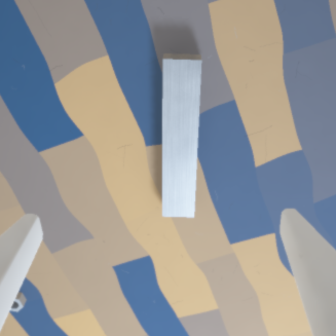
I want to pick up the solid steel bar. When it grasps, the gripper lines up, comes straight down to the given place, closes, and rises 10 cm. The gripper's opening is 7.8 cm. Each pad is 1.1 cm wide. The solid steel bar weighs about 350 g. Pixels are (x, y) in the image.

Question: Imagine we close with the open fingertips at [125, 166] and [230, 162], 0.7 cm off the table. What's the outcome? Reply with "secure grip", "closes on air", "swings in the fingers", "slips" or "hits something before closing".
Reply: secure grip
